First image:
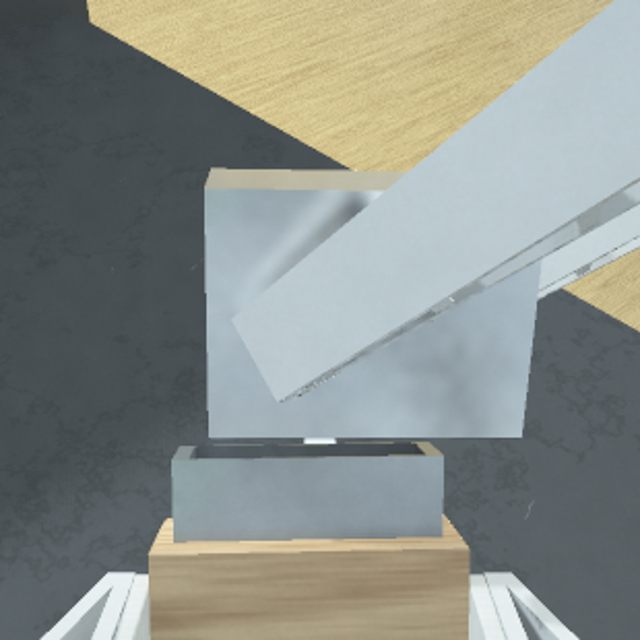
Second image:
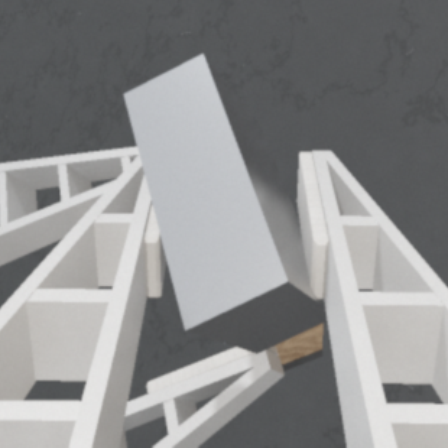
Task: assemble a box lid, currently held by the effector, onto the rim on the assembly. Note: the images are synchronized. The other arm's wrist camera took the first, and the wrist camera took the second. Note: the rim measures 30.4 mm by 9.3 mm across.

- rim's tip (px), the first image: [306, 450]
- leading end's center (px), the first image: [360, 415]
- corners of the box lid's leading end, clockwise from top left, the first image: [214, 393], [492, 394], [521, 439], [208, 439]
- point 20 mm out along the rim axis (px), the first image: [305, 278]
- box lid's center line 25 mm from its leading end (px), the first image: [370, 201]
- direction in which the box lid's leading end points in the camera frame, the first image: [-0.02, 0.94, 0.35]
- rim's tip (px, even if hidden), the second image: [248, 204]
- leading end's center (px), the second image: [258, 228]
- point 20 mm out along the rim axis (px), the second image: [237, 151]
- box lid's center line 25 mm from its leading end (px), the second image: [201, 180]
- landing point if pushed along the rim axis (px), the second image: [260, 237]
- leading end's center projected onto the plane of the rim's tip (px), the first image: [360, 449]
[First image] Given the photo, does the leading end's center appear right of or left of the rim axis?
right
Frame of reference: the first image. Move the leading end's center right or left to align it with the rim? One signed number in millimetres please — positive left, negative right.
6
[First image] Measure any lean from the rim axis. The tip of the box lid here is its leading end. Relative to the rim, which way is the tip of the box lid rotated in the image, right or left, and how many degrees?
Left, 2 degrees
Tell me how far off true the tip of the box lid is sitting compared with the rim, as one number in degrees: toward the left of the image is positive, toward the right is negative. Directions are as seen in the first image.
2°
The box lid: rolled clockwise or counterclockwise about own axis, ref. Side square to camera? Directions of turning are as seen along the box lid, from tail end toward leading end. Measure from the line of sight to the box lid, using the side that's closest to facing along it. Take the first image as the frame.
counterclockwise
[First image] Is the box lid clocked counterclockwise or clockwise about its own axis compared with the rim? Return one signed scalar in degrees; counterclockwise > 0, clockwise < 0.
1
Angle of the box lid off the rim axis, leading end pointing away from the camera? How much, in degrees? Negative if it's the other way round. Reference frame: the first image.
15
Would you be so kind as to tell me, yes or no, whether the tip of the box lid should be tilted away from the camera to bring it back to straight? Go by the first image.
No
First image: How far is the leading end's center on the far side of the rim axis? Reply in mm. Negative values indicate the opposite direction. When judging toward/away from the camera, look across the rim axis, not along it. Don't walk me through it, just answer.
1
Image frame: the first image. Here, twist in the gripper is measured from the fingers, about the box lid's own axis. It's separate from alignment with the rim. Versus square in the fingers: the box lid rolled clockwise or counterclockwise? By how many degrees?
counterclockwise, 20°
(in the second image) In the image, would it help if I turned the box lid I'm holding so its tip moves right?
No
